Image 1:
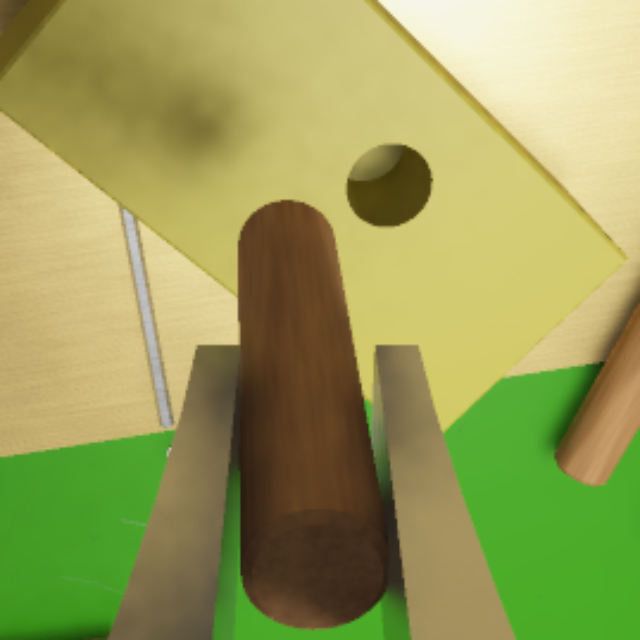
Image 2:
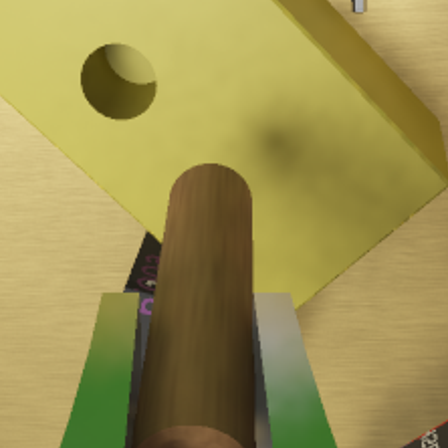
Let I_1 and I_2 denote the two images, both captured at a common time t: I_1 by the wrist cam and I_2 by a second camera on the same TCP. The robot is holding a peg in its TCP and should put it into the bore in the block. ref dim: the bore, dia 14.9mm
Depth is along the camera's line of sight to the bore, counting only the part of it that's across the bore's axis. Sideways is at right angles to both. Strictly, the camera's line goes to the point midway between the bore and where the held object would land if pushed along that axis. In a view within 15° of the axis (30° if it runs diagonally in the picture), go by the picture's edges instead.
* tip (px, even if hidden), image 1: (286, 243)
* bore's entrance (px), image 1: (389, 186)
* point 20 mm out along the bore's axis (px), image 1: (414, 230)
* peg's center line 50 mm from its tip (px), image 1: (304, 433)
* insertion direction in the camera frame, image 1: [-0.15, -0.51, 0.85]
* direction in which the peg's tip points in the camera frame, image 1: [-0.06, -0.52, 0.85]
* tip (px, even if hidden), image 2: (210, 200)
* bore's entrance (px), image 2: (118, 82)
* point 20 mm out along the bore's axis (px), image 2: (97, 117)
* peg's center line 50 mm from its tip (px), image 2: (199, 361)
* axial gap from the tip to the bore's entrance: 38.4 mm
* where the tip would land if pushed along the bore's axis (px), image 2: (233, 121)
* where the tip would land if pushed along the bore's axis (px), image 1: (257, 153)
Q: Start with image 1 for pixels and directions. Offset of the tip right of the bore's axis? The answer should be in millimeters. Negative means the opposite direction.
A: -17.8
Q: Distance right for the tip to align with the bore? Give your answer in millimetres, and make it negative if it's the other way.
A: 17.8
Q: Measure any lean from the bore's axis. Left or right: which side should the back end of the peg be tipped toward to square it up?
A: Right
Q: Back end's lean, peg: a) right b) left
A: b
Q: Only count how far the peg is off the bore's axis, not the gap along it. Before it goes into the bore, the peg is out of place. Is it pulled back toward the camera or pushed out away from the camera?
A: Pulled back
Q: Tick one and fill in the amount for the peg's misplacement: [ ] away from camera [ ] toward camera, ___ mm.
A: Toward camera, 14.9 mm
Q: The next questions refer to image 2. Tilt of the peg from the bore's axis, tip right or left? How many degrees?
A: left, 4°
